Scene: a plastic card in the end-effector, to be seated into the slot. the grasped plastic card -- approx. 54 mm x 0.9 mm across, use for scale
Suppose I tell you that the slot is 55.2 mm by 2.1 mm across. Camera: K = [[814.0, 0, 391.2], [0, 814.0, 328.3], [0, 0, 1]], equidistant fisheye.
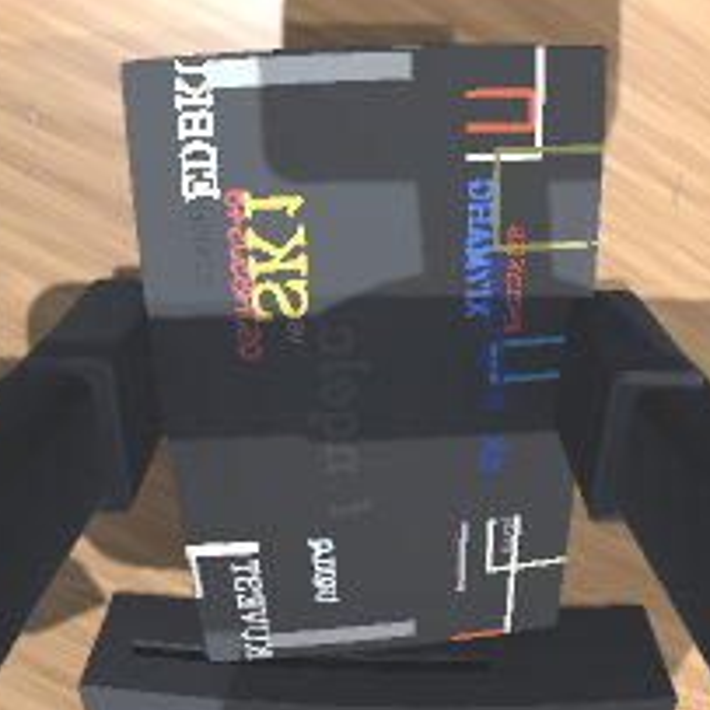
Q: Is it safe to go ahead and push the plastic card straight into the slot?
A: No. Swing the plastic card's tail end 3° to the right, pivoting on its tip. Roll it 8° clockwise, as seen from its tail end. Shift the plastic card 12 mm to the left and 1 mm toward the viewer. Then guide it straight in.

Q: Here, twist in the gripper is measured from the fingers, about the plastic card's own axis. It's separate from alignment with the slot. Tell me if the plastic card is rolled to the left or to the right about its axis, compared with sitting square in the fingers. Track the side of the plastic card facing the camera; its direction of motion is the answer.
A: right

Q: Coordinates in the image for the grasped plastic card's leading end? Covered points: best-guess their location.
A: (386, 646)

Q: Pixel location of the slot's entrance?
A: (308, 660)

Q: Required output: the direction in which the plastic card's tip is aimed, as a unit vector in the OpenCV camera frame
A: [0.02, 0.92, 0.40]

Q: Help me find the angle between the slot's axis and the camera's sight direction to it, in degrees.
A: 43

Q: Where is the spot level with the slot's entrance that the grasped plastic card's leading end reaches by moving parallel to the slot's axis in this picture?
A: (385, 657)
